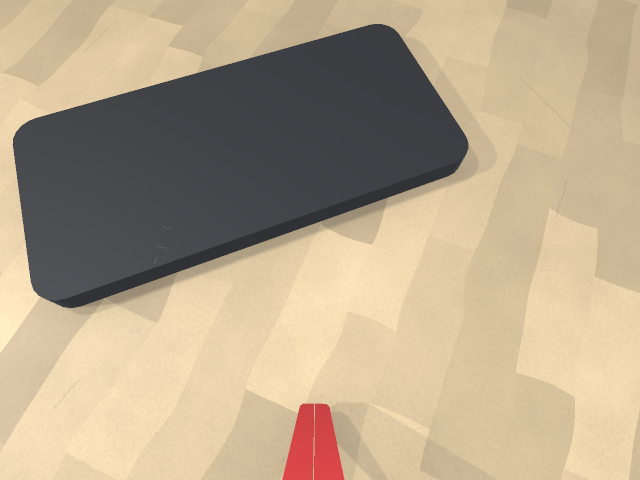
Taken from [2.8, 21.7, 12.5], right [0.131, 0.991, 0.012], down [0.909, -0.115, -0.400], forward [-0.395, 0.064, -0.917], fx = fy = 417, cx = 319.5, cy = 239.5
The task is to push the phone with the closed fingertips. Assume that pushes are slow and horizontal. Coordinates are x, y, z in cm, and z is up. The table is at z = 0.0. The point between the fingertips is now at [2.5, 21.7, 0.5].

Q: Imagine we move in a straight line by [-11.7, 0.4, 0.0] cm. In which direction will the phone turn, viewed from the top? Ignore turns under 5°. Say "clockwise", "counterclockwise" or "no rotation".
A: counterclockwise

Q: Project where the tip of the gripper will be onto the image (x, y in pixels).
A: [285, 77]

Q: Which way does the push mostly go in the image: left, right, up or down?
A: up
